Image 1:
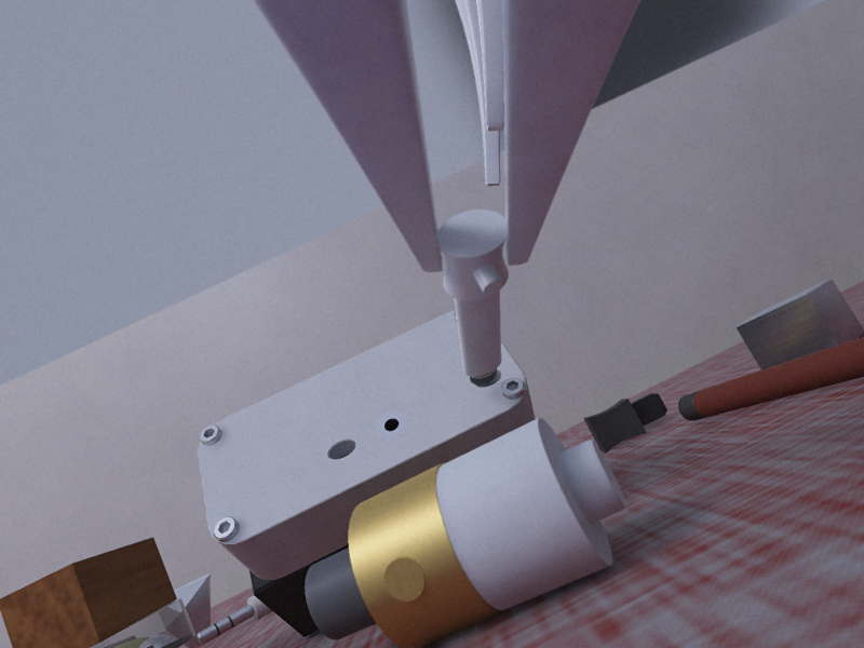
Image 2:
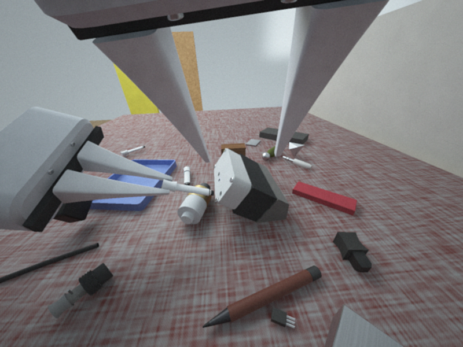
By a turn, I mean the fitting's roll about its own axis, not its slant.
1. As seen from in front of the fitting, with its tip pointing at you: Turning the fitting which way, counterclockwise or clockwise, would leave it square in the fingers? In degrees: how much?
Counterclockwise, 20 degrees
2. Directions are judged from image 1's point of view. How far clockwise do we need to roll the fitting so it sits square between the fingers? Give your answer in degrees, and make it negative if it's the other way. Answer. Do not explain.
20
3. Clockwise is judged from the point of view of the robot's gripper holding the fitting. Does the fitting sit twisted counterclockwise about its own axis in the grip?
Yes
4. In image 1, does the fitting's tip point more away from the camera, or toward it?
Away
